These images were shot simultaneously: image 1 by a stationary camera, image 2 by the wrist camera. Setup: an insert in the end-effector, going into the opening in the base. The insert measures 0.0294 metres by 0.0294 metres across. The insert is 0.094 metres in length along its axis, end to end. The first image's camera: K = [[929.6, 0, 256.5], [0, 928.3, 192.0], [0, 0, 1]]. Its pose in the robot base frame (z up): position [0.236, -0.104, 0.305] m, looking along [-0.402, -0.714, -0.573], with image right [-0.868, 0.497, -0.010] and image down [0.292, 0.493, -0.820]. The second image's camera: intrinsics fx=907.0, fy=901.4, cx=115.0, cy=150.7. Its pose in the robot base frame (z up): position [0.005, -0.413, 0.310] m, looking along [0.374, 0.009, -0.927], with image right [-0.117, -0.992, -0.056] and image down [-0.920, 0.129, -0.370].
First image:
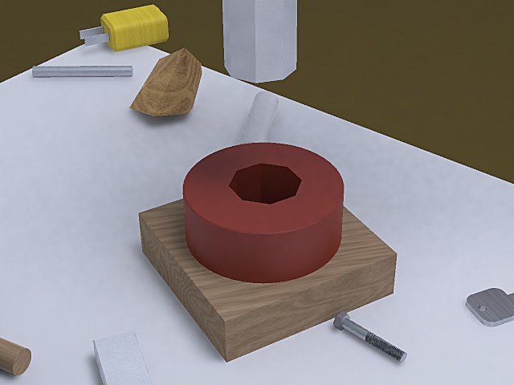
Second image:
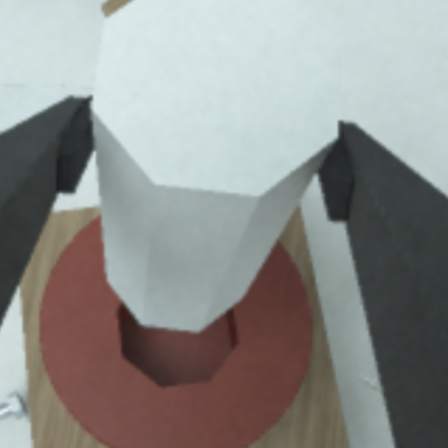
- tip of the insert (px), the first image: [260, 67]
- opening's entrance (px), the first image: [265, 183]
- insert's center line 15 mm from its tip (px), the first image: [259, 35]
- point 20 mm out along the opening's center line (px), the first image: [265, 147]
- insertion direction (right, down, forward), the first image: [0.01, 0.82, 0.57]
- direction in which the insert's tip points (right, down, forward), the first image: [0.01, 0.85, 0.53]
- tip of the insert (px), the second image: [177, 261]
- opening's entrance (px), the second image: [177, 325]
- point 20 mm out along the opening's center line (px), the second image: [177, 311]
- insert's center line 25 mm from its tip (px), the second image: [184, 230]
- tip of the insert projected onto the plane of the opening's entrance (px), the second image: [176, 318]
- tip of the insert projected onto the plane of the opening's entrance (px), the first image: [261, 184]

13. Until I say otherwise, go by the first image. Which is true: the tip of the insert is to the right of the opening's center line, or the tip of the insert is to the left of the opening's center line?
left

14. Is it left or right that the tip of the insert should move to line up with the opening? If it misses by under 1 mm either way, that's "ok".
right

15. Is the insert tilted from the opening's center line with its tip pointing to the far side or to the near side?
near side

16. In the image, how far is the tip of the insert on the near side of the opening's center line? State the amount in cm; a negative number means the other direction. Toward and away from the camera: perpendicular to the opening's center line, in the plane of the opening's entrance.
0.11

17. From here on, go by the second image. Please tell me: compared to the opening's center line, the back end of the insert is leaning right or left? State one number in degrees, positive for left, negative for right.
-3

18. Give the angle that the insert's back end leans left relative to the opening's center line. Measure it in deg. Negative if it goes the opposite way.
-3

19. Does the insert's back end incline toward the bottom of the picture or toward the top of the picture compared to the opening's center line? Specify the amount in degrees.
1° down

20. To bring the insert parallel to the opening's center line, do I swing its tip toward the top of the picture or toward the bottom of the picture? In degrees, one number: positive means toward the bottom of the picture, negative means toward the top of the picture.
1
